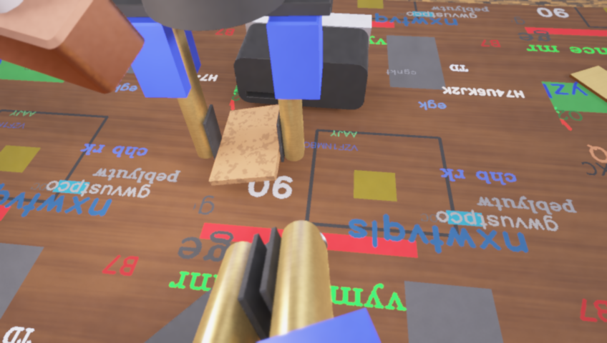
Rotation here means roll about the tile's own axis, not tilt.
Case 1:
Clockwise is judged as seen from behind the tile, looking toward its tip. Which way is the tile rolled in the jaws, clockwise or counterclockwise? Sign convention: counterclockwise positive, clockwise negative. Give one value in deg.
10.3

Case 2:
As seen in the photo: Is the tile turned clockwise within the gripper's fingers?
No

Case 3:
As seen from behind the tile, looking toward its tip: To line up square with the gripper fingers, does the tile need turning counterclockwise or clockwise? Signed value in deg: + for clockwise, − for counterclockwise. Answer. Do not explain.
10.3

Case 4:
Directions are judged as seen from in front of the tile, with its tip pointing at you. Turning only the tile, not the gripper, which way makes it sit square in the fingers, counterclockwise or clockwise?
Counterclockwise
